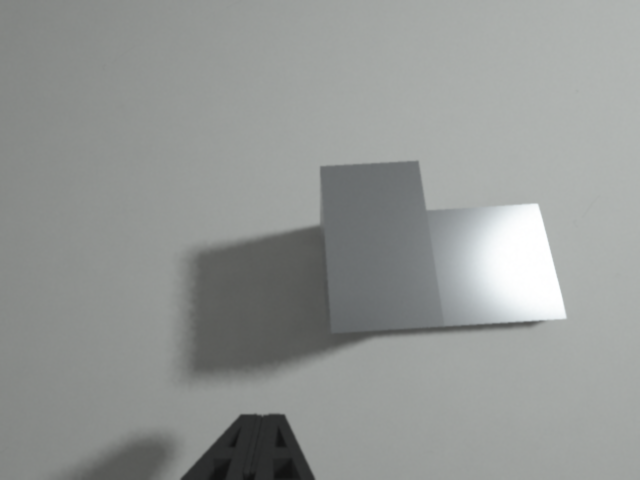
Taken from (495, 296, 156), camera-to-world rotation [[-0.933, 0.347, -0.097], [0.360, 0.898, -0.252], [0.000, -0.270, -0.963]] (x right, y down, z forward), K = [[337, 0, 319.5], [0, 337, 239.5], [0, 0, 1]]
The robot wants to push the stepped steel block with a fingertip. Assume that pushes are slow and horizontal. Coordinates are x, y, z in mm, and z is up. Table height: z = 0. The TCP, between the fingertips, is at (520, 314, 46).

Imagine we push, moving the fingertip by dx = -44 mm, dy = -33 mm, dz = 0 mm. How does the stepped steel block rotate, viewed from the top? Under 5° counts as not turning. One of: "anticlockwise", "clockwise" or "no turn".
clockwise

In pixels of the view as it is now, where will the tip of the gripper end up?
(358, 267)

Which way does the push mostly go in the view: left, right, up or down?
up

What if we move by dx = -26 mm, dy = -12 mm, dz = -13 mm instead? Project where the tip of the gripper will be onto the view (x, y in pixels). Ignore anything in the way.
(329, 350)

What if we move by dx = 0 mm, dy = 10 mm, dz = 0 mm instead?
(274, 462)

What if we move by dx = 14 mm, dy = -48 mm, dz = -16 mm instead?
(193, 293)

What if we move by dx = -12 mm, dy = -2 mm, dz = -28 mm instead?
(303, 386)

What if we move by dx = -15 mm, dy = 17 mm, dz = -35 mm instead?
(328, 431)

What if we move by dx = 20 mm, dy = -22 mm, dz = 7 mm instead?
(168, 377)
